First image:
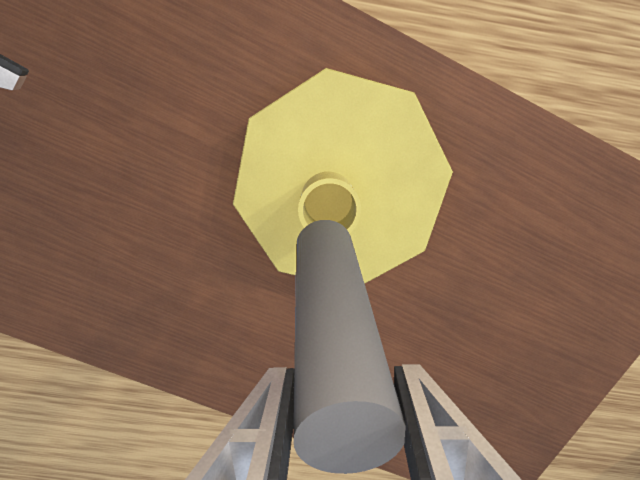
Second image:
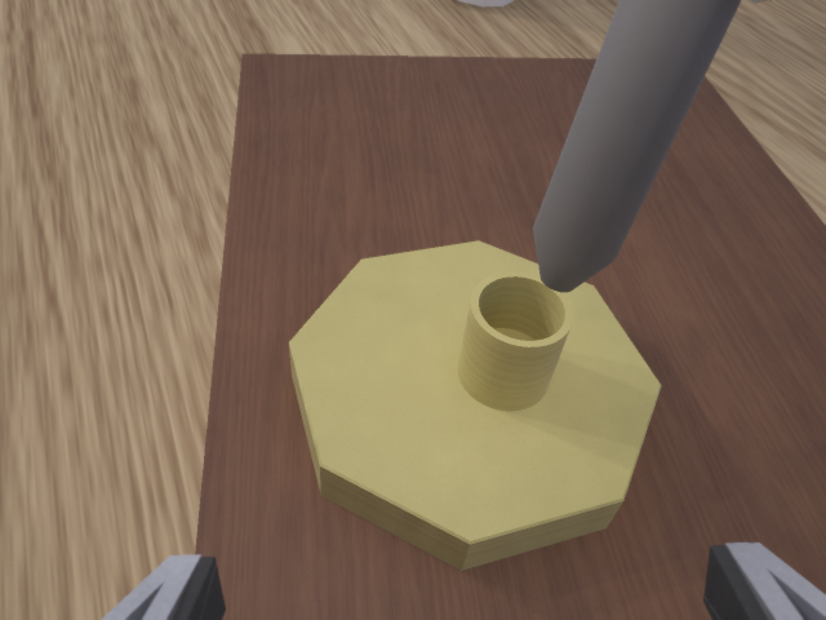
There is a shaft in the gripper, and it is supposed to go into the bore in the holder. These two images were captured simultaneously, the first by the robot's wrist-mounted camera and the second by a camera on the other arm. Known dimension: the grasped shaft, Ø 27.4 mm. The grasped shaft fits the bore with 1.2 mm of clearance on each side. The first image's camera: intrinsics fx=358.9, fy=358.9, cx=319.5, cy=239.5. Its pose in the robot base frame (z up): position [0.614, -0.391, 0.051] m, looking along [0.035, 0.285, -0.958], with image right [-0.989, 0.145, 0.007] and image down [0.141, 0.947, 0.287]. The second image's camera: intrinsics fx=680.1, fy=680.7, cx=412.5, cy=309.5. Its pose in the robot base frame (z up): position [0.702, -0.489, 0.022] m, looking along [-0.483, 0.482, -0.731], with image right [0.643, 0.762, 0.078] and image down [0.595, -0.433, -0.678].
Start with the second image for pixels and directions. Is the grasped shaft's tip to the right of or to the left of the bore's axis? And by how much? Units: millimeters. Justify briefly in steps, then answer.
Tip at (557, 281), bore at (522, 307)
Gap along the axis ≈ 12.5 mm
Pushed straight in, it lands at (548, 307)
Its miss has a component of 25.7 px to the right
Scale that way ≈ 2.97 px/mm
Offset = 25.7 / 2.97 = 8.7 mm
Answer: 8.7 mm right
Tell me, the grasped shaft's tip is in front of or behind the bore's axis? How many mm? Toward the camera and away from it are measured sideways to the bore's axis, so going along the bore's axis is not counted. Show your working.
The second image: tip at (557, 281), bore at (522, 307)
The first image: tip at (322, 230), bore at (329, 210)
Let g be the gap along the axis, d the offset away from the second image's camera, and s the offset to the right in the second image
s ≈ 8.6 mm
In the second image it looks 11.4 mm out along the axis: 0.71 g + 0.71 d - 0.02 s = 11.4
In the first image it looks 10.1 mm out along the axis: 0.21 g + 0.85 d + 0.48 s = 10.1
Solving: g = 12.3 mm, d = 4.0 mm
Answer: 4.0 mm behind
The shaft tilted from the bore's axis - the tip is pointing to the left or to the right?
left
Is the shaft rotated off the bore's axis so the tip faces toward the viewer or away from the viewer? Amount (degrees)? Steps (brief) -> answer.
If it were straight, the shaft would be seen about 48° from end-on
It's seen about 58° from end-on
Its tail end leans 58 - 48 = 10° away from the viewer, so its tip points toward the viewer
Answer: 10 degrees toward
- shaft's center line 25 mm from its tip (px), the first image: (325, 254)
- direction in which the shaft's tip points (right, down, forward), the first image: [-0.05, -0.46, 0.89]
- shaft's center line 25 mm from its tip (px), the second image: (585, 217)
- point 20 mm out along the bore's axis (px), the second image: (534, 264)
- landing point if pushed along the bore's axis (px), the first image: (321, 225)
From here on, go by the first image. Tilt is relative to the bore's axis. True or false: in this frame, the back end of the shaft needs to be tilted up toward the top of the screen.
True
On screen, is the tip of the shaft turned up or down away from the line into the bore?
up
